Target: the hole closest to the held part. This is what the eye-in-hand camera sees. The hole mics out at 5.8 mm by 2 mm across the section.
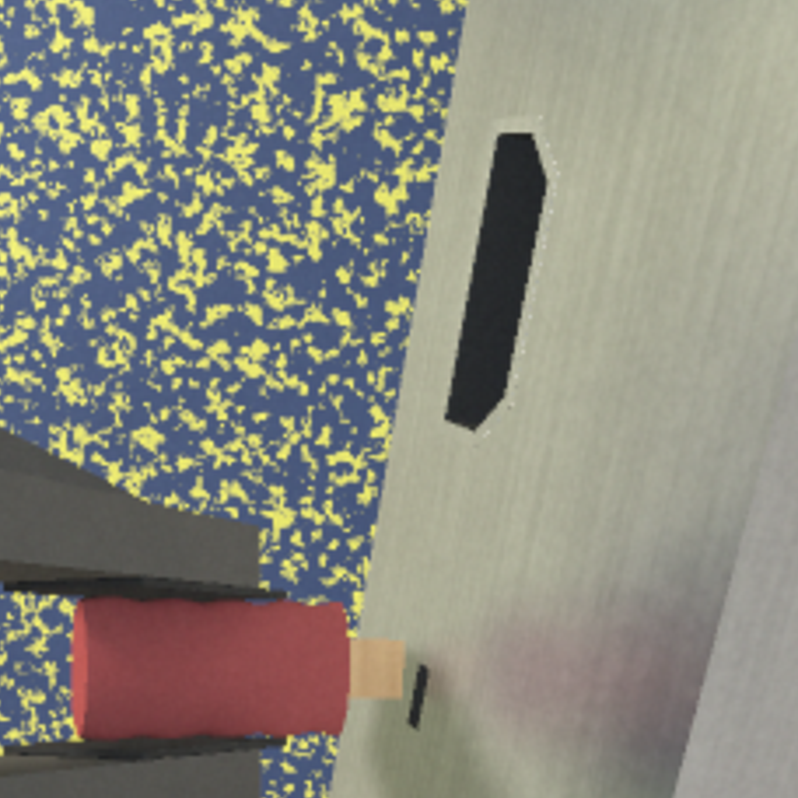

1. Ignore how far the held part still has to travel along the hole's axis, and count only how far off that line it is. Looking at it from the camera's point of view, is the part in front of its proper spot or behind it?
behind

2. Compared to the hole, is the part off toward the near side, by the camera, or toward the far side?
Toward the far side, 1 mm.

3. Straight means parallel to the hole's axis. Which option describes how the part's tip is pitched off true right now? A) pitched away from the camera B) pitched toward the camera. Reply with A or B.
A

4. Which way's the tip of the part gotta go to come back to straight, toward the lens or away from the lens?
Toward

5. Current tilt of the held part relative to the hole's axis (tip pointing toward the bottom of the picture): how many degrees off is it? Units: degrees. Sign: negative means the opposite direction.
-1

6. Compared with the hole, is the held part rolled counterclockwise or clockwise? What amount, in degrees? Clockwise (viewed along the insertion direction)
Can't tell exactly from this view: somewhere between 4° counterclockwise and 32° counterclockwise. I'd look again from closer, or from another side.

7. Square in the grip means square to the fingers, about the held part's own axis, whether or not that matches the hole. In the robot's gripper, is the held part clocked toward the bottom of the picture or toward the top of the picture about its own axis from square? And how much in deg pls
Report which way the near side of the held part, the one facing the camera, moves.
Unclear from this view: somewhere between 4° up and 25° down. I'd look again from closer, or from another side.

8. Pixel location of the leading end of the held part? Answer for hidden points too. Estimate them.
x=399, y=668

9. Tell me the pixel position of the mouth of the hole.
x=418, y=696

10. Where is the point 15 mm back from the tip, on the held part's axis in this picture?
x=246, y=668

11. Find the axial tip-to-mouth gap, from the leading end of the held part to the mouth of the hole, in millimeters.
1

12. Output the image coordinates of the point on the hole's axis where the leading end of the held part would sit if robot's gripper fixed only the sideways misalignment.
x=405, y=696

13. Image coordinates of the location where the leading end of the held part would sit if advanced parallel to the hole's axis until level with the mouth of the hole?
x=412, y=669
